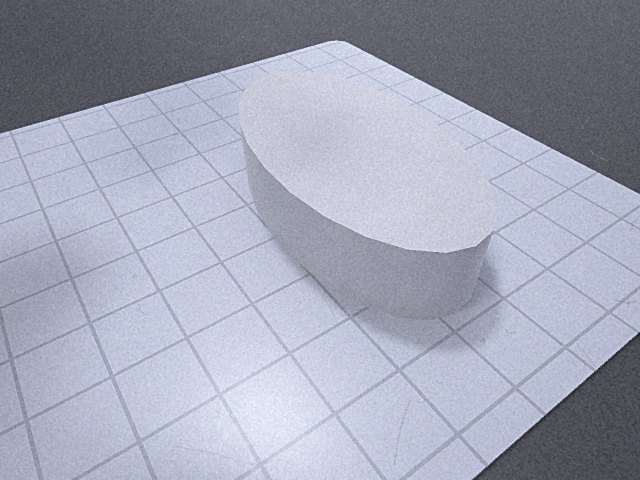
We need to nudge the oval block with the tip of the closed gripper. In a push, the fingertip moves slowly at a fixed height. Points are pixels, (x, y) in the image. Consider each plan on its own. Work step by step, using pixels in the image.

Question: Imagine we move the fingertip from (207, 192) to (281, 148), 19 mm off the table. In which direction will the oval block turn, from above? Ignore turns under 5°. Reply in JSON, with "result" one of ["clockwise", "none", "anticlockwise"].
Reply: Center of mass: (348, 173)
Looking along the push, its line passes 40 mm left of the center of mass.
Pushing on the left turns it clockwise.
Answer: {"result": "clockwise"}

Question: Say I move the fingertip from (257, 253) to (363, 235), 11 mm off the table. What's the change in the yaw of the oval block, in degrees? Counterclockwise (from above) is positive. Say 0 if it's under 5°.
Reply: Center of mass: (348, 173)
Looking along the push, its line passes 35 mm right of the center of mass.
Pushing on the right turns it counterclockwise.
Answer: 24

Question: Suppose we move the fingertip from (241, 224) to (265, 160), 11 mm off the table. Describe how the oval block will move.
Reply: Center of mass: (348, 173)
Looking along the push, its line passes 45 mm left of the center of mass.
Pushing on the left turns it clockwise.
Answer: It slides, and turns clockwise by about 15° (seen from above).

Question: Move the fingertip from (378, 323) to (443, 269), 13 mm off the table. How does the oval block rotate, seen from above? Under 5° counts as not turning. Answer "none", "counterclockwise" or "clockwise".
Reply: Center of mass: (348, 173)
Looking along the push, its line passes 66 mm right of the center of mass.
Pushing on the right turns it counterclockwise.
Answer: counterclockwise

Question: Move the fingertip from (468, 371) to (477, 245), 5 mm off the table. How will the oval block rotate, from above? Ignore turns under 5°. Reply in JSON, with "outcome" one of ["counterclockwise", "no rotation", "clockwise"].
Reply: Center of mass: (348, 173)
Looking along the push, its line passes 64 mm right of the center of mass.
Pushing on the right turns it counterclockwise.
Answer: {"outcome": "counterclockwise"}

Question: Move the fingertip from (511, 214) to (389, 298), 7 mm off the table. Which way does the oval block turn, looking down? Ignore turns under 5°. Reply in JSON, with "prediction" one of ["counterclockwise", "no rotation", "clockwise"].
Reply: Center of mass: (348, 173)
Looking along the push, its line passes 60 mm left of the center of mass.
Pushing on the left turns it clockwise.
Answer: {"prediction": "clockwise"}
